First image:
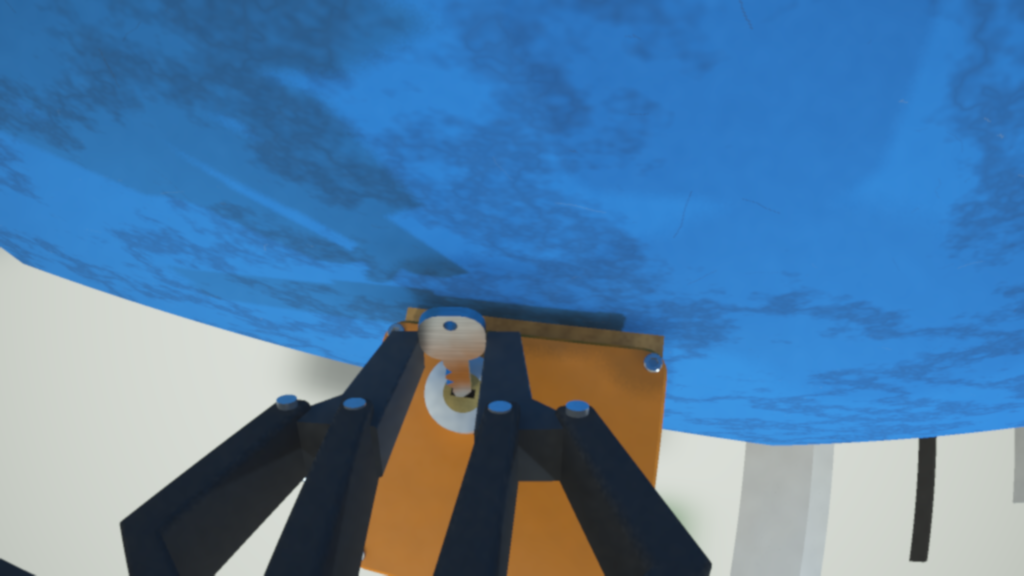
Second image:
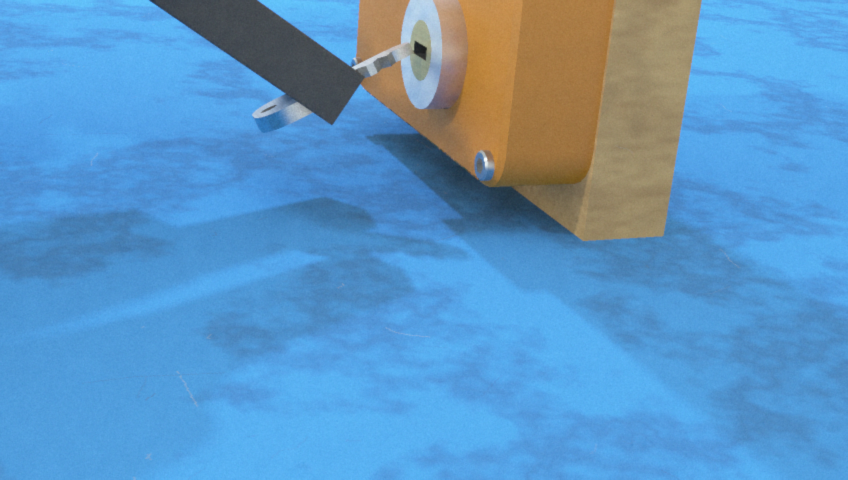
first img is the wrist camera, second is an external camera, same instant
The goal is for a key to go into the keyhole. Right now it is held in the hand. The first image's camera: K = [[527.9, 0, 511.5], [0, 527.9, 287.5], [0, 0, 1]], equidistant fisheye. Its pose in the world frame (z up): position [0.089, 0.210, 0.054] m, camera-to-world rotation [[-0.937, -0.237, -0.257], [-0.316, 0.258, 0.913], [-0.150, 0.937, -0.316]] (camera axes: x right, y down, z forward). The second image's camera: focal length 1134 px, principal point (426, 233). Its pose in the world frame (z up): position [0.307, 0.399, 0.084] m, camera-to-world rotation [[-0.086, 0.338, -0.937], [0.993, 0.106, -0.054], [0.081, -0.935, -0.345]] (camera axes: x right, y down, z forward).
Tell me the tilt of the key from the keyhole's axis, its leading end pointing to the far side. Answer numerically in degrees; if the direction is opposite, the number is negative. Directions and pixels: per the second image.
-8
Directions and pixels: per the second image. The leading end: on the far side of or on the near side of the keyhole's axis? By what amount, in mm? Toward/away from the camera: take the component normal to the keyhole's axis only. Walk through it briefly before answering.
The second image: leading end at (410, 47), keyhole at (420, 50)
The first image: leading end at (460, 393), keyhole at (463, 392)
Let g be the gap along the axis, d the offset away from the second image's camera, and s the offset downward in the second image
s ≈ -0.7 mm
In the second image it looks 2.2 mm out along the axis: 0.93 g + 0.36 d = 2.2
In the first image it looks 0.6 mm out along the axis: 0.25 g - 0.77 d + 0.59 s = 0.6
Solving: g = 2.6 mm, d = -0.5 mm
=> 0.5 mm to the near side
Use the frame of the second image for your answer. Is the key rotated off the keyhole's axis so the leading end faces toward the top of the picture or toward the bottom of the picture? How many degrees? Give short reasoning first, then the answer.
Leading end at (410, 47)
30 mm back along its center line: (291, 106)
If it were straight, that would be at (280, 46)
The difference has a component of 60.7 px toward the bottom of the picture
At about 4.61 px/mm, that's 60.7 / 4.61 = 13.2 mm
Its back end leans asin(13.2 / 30) = 26° that way, so its leading end points toward the top of the picture
=> 26° up
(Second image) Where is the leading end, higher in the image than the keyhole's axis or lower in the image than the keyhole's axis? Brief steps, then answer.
Leading end at (410, 47), keyhole at (420, 50)
Gap along the axis ≈ 2.5 mm
Pushed straight in, it lands at (421, 47)
Its miss has a component of 3.0 px toward the top of the picture
Scale that way ≈ 4.47 px/mm
Offset = 3.0 / 4.47 = 0.7 mm
=> Higher
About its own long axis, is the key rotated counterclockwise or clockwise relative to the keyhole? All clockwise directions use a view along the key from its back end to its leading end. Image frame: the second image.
Counterclockwise
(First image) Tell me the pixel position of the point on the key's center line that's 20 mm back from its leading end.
(455, 354)
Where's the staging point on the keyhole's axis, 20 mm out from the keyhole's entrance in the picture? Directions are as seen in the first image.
(448, 382)
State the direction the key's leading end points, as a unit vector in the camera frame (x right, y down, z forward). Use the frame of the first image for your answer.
[0.00, 0.72, 0.69]
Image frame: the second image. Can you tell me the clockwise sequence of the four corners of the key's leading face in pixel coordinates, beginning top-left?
(407, 41), (409, 42), (414, 52), (411, 52)
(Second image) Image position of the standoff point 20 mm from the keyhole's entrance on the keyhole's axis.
(335, 49)
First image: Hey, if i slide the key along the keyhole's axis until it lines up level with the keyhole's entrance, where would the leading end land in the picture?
(461, 394)
